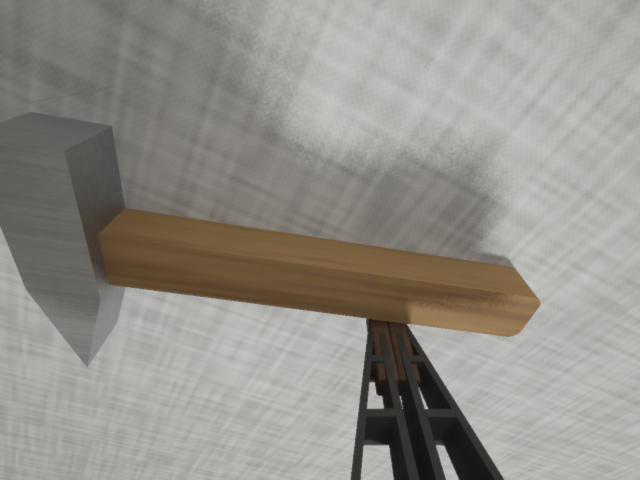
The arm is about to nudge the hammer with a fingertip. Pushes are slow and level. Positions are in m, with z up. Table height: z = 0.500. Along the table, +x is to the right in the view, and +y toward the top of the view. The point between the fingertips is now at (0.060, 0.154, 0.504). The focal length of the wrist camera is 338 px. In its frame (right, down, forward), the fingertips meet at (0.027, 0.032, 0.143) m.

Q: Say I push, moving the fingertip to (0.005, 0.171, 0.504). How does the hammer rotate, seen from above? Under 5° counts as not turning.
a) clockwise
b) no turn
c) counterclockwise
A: b

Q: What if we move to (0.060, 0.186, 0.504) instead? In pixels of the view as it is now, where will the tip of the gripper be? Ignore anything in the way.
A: (392, 252)
